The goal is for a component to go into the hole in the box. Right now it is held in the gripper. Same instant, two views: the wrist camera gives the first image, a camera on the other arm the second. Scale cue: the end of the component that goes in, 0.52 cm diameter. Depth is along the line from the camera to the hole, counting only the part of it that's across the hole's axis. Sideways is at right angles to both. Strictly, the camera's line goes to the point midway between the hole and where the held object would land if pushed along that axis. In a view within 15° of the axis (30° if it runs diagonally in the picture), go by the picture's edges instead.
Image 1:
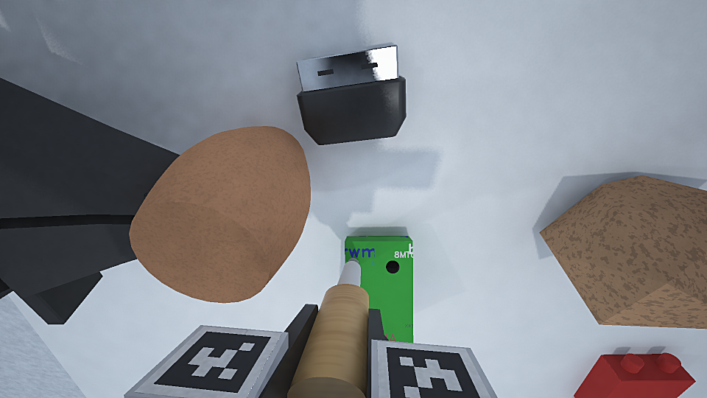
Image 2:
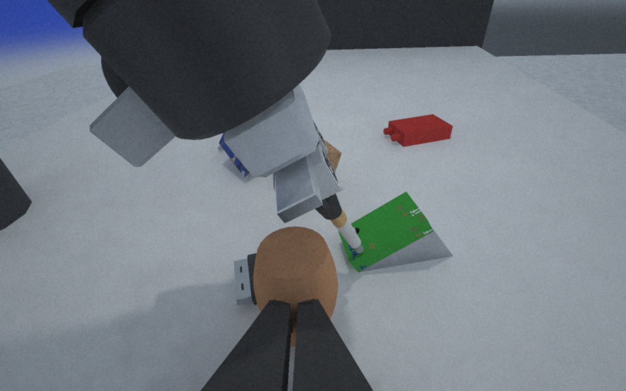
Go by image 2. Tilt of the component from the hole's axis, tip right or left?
left
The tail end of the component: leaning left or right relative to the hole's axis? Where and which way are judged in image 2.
right
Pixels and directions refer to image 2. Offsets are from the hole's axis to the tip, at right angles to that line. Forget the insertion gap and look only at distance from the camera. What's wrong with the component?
Too close to the camera.
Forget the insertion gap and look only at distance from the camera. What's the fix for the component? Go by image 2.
Move it away from the camera.
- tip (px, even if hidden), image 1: (353, 262)
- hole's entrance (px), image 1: (392, 267)
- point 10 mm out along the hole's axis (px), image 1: (394, 274)
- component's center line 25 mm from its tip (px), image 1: (348, 287)
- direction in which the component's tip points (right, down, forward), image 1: [0.10, -0.14, 0.98]
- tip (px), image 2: (360, 250)
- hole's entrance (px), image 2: (355, 231)
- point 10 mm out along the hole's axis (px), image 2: (348, 222)
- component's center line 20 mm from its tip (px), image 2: (347, 231)
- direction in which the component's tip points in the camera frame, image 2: [0.46, 0.67, 0.58]
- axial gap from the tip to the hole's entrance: 0.03 cm
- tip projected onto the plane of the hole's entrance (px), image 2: (360, 250)
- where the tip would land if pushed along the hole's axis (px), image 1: (353, 262)
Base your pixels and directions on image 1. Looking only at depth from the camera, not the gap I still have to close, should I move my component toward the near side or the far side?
Toward the far side.
